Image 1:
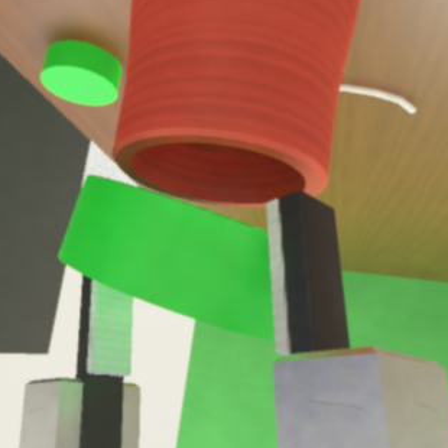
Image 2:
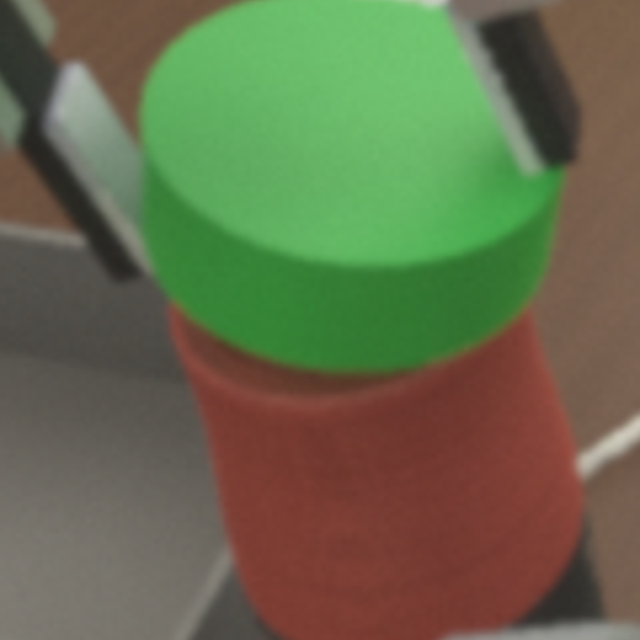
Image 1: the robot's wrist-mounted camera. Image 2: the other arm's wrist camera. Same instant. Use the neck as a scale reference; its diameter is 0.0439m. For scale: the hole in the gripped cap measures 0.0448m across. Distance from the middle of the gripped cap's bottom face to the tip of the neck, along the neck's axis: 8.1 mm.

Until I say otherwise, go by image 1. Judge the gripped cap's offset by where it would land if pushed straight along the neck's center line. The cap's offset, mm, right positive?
-2 mm
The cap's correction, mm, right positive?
2 mm
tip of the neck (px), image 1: (216, 177)
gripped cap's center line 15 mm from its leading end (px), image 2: (359, 131)
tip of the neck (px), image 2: (343, 270)
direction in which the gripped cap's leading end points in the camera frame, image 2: [-0.19, 0.75, 0.63]
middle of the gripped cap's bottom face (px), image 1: (200, 215)
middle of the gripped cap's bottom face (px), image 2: (349, 224)
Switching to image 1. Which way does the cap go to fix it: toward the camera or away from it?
Toward the camera, 1 mm.
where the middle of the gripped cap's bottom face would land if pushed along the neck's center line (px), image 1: (206, 178)
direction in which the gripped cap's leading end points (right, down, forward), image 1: [0.33, -0.94, -0.03]
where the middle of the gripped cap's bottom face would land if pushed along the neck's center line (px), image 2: (362, 271)
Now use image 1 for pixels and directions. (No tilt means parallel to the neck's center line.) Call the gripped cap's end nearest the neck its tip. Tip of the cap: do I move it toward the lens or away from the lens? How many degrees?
Away from the lens, 11°
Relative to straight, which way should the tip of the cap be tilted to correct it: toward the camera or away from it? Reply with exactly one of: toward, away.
away
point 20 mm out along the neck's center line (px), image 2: (311, 149)
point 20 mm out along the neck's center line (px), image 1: (201, 272)
